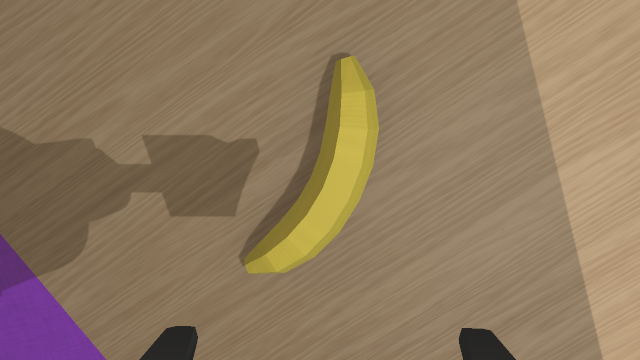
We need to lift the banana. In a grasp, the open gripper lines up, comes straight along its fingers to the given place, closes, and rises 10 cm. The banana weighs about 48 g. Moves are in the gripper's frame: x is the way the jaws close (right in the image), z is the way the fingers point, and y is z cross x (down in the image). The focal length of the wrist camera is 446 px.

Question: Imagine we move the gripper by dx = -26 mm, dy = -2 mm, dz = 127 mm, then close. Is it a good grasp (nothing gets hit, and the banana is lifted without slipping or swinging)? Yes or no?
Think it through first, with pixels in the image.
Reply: Open fingertips: (204, 102) and (344, 102)
Their height above the table: 18 mm
Way in: a finger hits the banana at (351, 110).
Answer: No
